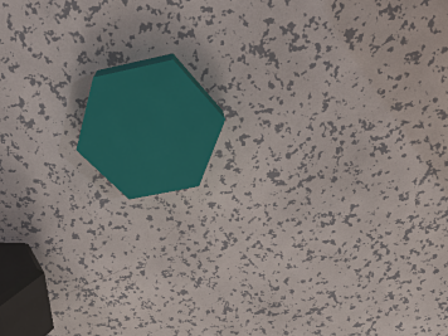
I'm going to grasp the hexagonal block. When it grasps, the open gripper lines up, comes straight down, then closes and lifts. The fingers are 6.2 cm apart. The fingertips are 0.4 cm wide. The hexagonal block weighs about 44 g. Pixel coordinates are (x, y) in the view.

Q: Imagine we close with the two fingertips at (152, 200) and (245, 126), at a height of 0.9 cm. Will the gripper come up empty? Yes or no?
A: Yes
